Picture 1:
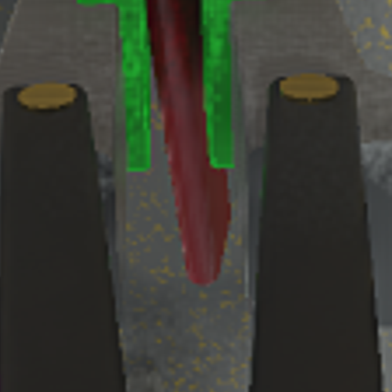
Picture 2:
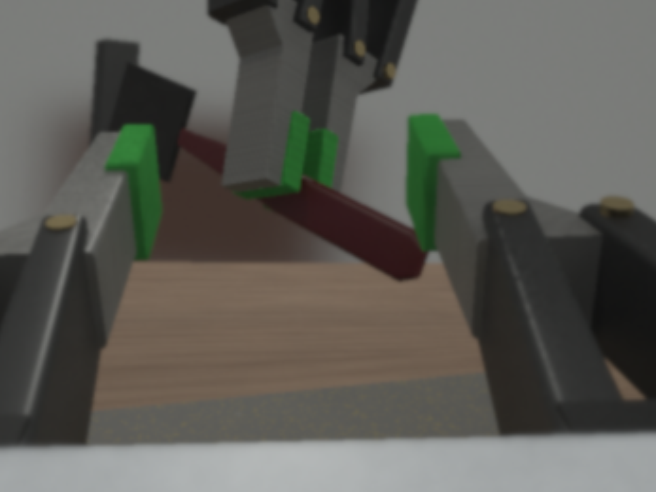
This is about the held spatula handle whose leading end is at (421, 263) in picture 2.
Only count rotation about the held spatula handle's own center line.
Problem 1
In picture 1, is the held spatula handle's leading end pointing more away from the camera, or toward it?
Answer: Away

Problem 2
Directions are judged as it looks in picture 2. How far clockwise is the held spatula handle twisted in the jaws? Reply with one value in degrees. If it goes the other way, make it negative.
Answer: -13
